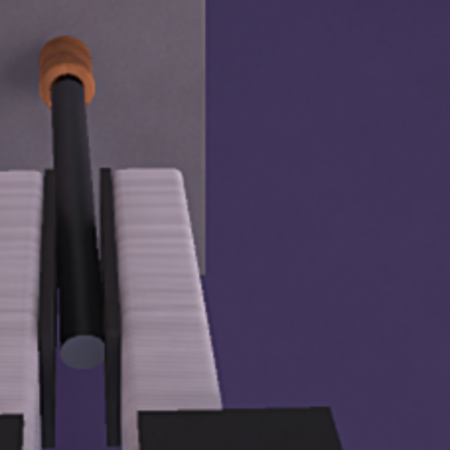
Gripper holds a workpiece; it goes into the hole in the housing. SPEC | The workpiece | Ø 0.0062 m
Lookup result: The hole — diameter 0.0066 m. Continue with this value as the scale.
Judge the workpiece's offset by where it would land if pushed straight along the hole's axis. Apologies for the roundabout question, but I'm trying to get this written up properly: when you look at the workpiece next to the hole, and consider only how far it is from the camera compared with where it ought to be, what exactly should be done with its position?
Move it farther from the camera
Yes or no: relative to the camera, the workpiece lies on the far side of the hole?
No
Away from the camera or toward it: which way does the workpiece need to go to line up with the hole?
away
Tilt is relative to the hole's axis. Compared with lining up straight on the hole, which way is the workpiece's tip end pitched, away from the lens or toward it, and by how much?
Toward the lens, 9°
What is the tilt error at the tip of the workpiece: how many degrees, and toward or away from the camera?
9° toward the camera
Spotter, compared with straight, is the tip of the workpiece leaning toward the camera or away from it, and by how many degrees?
Toward the camera, 9°
